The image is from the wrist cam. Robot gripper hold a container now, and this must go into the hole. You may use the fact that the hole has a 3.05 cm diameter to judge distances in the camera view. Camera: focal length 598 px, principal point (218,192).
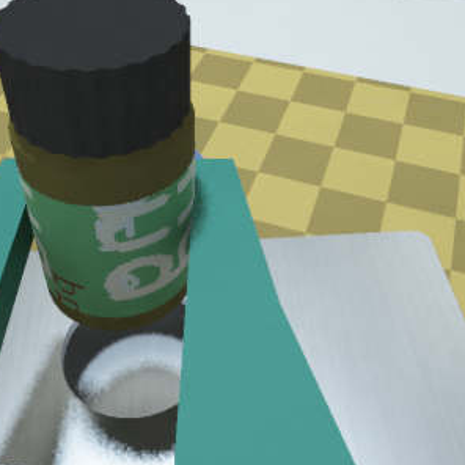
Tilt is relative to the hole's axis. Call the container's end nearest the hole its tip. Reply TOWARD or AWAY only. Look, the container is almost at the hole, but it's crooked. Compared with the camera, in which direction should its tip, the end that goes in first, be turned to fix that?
AWAY
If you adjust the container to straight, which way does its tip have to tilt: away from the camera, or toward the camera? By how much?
Away from the camera, 2 degrees
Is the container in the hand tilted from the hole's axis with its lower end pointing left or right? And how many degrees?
left, 2°
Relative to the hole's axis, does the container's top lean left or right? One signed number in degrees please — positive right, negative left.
2
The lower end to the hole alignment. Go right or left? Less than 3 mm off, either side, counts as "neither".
neither
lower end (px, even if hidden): (122,277)
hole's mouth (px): (136,346)
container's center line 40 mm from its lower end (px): (99,78)
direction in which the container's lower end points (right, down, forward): [-0.03, 0.74, 0.67]
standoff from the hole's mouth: 24.7 mm
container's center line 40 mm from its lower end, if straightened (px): (87,86)
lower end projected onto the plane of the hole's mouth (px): (136,351)
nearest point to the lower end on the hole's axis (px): (123,272)
